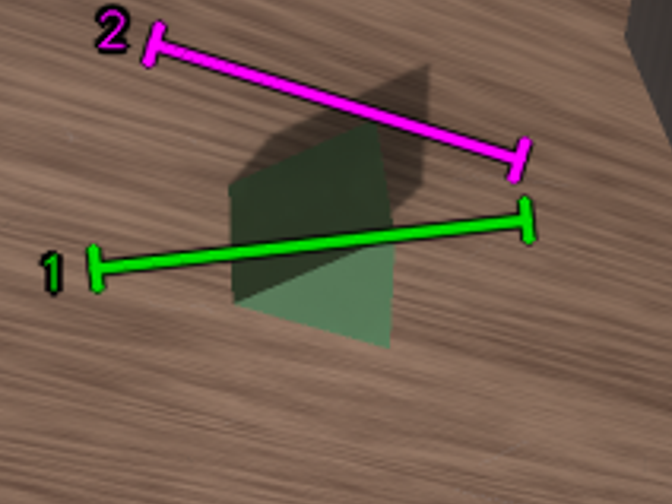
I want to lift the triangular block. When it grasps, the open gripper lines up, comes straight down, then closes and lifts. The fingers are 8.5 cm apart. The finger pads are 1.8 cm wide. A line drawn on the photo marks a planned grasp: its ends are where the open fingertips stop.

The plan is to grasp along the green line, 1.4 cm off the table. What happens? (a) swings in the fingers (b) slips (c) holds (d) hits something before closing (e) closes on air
c
